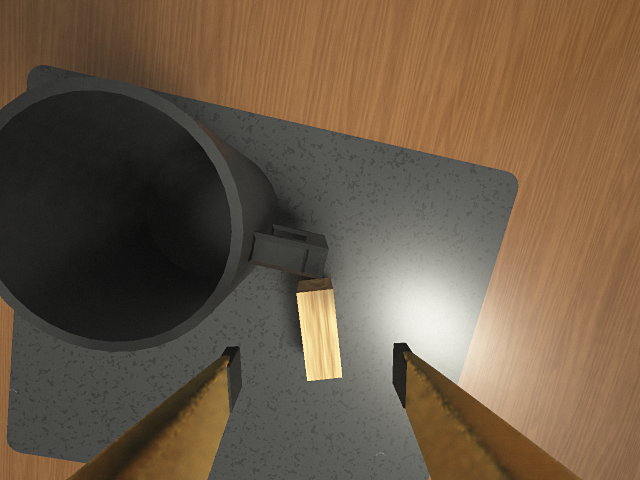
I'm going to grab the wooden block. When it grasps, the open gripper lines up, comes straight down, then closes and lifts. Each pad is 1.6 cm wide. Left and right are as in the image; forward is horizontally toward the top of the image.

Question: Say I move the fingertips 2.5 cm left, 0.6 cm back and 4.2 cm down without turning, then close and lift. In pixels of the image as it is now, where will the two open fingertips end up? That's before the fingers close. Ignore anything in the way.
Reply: (220, 331) and (328, 329)

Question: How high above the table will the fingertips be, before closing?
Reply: 1.5 cm

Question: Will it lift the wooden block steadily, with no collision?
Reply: No
